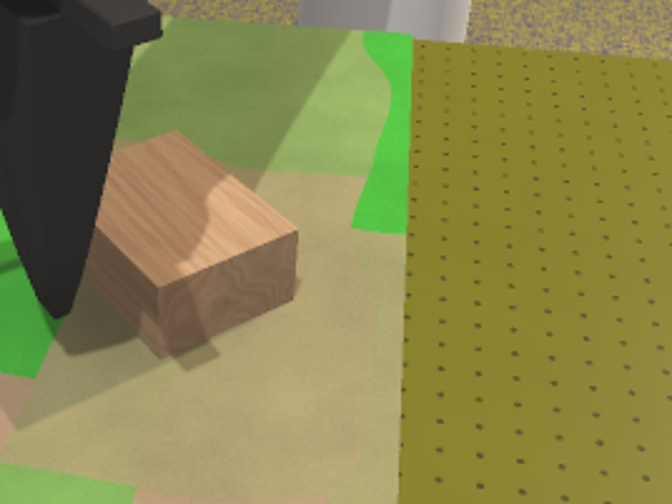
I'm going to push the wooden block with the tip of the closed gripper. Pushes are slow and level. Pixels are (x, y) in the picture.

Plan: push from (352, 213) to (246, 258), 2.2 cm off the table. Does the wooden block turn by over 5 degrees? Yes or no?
Yes
